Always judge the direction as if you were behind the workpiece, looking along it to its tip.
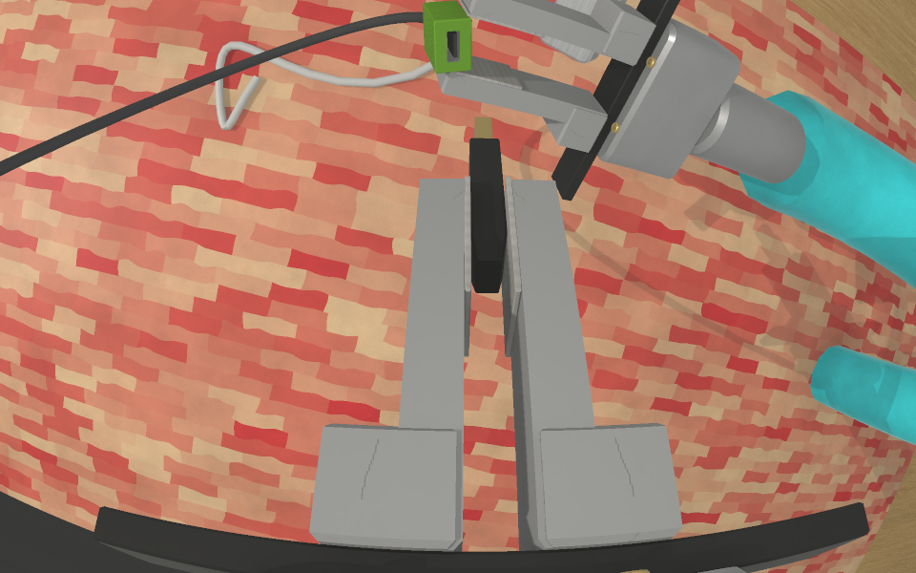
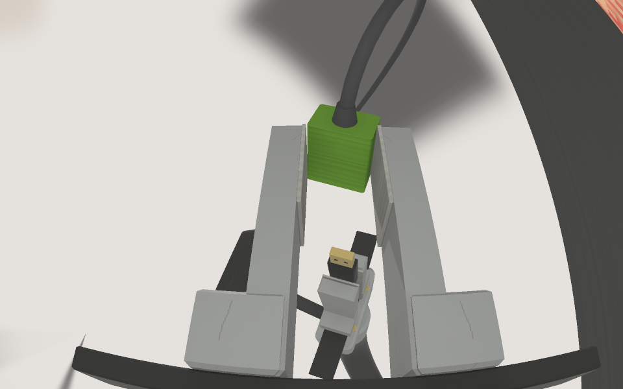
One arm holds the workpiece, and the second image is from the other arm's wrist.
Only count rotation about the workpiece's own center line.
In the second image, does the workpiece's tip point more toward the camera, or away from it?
toward
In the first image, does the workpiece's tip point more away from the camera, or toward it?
away
